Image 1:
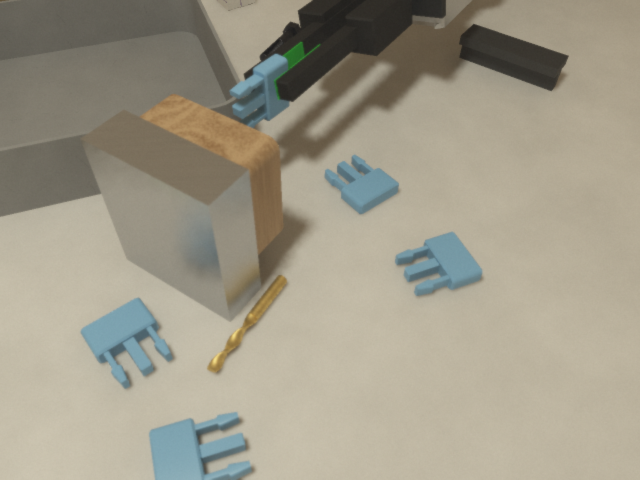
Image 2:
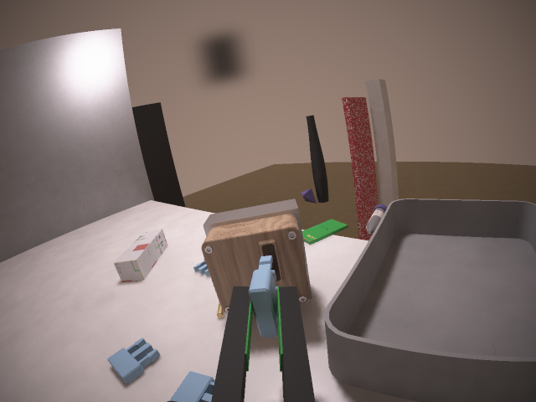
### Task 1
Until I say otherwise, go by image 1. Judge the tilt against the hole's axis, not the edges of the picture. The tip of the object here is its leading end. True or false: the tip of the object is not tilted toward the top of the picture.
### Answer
False
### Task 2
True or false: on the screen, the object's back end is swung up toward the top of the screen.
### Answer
False
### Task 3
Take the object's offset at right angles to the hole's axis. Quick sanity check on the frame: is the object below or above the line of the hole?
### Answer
Above
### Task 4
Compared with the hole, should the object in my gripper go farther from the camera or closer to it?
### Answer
It should go farther from the camera.
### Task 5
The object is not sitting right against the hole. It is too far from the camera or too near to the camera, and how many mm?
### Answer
Too near to the camera, by 3.1 mm.
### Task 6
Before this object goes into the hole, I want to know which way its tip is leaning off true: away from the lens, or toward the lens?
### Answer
Away from the lens
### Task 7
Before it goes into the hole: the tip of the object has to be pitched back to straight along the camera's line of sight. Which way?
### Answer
Toward the lens
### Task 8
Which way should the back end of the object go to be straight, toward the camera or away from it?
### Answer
Away from the camera, by 3°.
